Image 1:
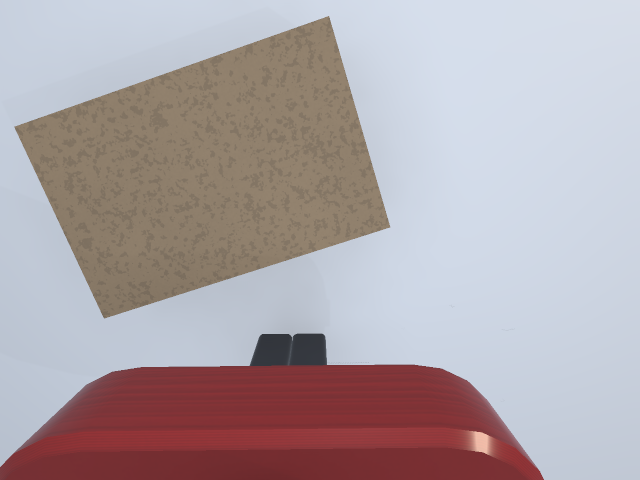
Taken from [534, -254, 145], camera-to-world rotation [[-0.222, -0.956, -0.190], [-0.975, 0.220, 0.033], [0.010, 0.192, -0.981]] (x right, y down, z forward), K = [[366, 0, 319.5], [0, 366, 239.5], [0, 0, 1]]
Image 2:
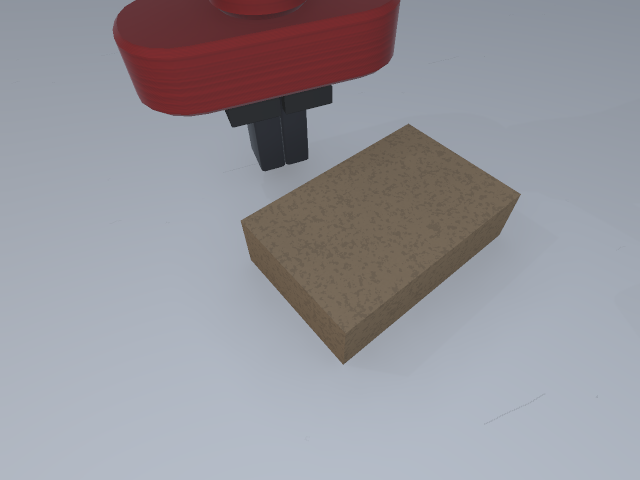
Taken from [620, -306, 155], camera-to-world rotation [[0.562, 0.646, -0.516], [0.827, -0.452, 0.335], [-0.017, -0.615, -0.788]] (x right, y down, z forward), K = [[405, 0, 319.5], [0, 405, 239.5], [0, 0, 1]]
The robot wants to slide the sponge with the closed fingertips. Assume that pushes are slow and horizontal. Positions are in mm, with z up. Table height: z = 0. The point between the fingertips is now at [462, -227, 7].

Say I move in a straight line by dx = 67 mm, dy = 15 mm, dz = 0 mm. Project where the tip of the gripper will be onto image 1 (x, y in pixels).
[211, 206]

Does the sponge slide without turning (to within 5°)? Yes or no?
No

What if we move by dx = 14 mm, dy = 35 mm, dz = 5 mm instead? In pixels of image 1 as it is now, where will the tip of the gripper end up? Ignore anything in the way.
[195, 351]

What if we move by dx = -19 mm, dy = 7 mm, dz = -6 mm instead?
[288, 392]
